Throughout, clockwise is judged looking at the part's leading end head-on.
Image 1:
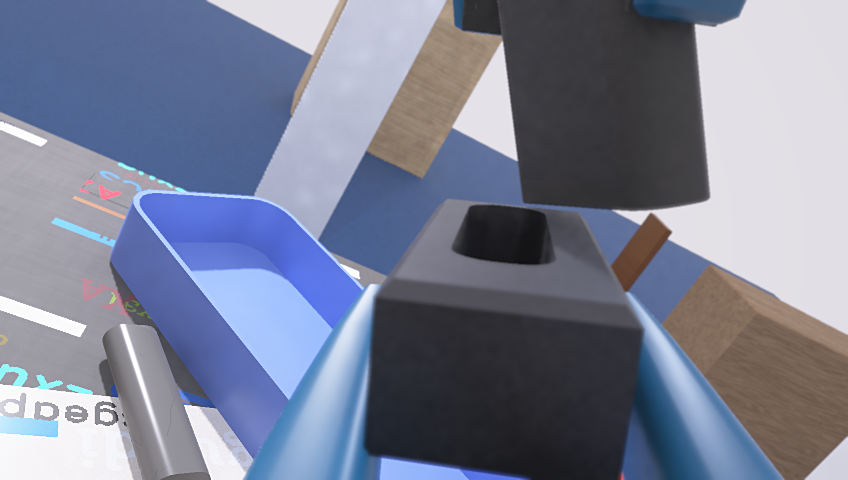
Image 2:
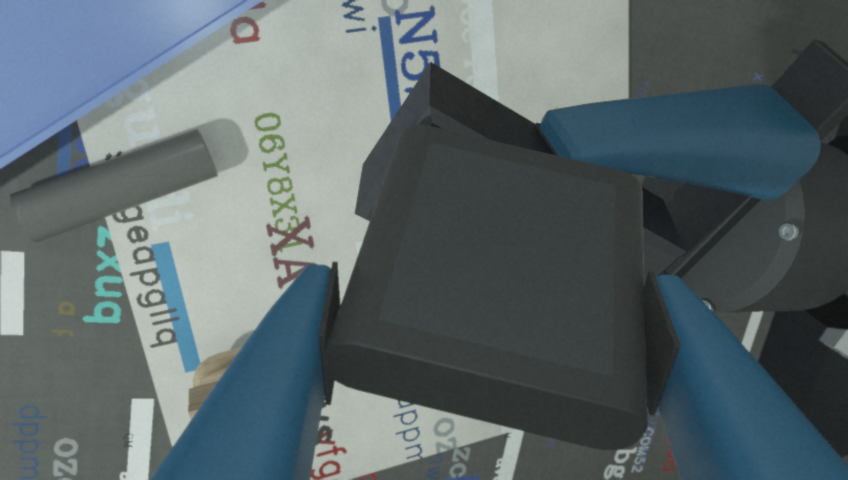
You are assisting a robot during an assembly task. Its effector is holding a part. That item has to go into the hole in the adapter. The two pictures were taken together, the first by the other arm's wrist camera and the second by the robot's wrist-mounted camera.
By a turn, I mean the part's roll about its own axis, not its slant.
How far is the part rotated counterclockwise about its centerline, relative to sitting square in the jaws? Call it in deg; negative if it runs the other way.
6

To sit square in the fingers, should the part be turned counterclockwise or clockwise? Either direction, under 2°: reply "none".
clockwise
